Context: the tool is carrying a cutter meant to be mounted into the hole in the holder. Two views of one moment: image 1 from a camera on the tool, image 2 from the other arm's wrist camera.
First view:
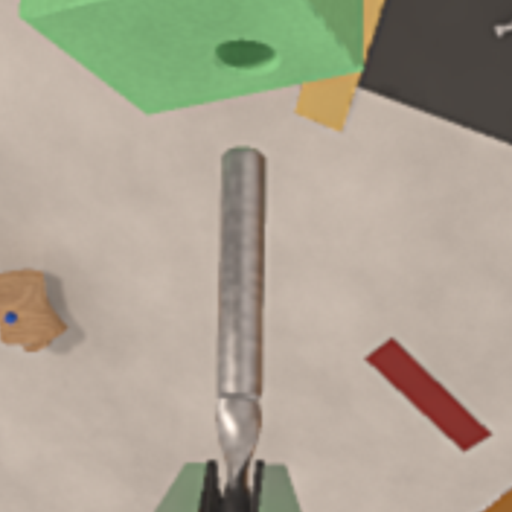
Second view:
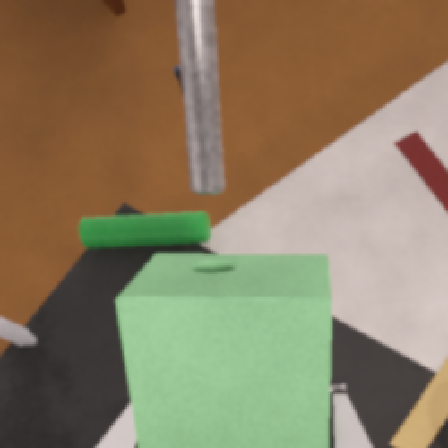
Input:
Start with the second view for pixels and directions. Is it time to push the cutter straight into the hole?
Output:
Yes. It's lined up and straight, so push it straight in.

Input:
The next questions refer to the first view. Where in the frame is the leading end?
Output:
(243, 154)

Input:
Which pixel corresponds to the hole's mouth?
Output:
(245, 58)

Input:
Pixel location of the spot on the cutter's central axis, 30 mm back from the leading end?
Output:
(238, 417)

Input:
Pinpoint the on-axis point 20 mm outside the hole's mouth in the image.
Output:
(242, 230)

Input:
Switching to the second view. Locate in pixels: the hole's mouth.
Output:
(213, 266)

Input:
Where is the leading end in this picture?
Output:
(208, 192)

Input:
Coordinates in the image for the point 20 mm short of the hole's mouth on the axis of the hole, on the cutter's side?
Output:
(203, 128)

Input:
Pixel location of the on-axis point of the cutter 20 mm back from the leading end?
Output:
(196, 36)

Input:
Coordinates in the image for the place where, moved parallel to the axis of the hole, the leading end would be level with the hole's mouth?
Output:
(213, 266)

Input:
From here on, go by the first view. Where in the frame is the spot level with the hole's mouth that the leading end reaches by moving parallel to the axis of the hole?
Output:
(245, 58)
